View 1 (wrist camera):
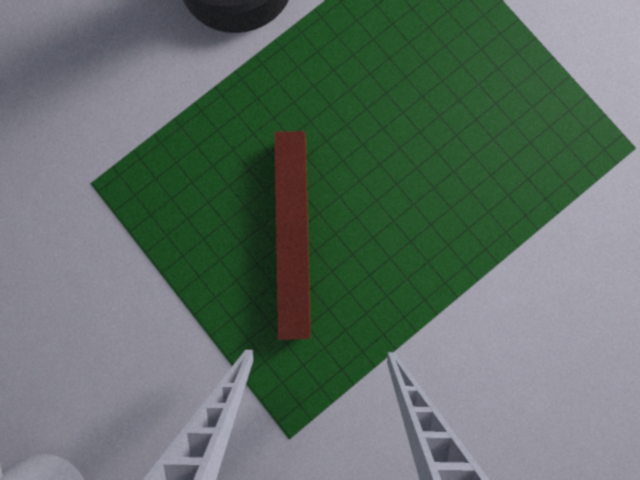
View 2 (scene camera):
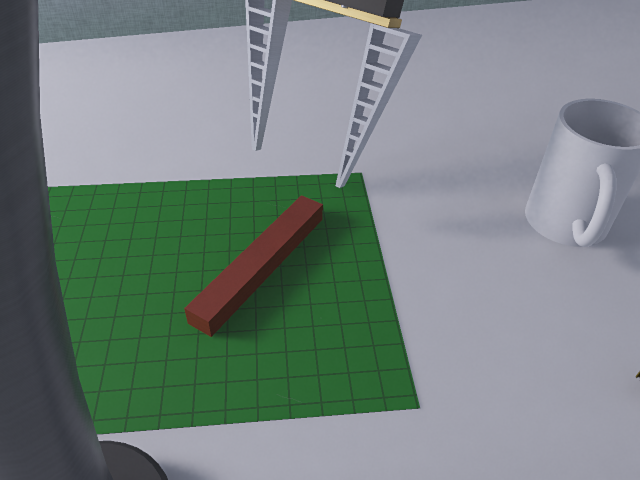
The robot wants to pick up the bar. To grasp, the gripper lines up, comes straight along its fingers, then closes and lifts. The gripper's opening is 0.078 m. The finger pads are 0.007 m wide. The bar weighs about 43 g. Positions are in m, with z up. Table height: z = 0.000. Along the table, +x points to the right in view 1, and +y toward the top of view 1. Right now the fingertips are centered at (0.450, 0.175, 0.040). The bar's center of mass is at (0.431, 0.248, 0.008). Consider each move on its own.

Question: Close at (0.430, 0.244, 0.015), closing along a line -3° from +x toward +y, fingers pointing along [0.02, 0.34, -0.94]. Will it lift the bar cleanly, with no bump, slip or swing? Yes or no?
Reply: Yes

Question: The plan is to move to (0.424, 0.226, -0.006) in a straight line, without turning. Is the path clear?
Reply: No.

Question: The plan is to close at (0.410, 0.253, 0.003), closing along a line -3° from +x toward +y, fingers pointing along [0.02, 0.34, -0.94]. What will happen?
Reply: It's held firmly, and lifts cleanly.

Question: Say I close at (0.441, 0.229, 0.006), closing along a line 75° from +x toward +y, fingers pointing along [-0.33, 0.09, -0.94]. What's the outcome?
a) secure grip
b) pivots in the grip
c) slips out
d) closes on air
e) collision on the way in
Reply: e

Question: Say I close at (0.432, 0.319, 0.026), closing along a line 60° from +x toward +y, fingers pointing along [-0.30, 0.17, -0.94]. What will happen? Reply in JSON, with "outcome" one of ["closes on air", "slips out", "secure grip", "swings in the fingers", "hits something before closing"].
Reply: {"outcome": "closes on air"}

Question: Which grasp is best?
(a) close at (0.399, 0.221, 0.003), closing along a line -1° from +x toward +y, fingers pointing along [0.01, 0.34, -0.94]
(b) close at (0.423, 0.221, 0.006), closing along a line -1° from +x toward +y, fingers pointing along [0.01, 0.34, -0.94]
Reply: (b)

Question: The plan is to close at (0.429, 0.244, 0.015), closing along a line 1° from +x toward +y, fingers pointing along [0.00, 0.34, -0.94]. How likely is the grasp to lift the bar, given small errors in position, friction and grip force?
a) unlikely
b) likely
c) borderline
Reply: c

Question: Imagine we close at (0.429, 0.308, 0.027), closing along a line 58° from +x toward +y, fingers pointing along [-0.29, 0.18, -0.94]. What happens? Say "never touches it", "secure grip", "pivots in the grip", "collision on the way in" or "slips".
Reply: never touches it

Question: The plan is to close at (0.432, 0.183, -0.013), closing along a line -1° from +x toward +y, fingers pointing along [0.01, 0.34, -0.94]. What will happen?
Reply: A finger hits the table on the way in.
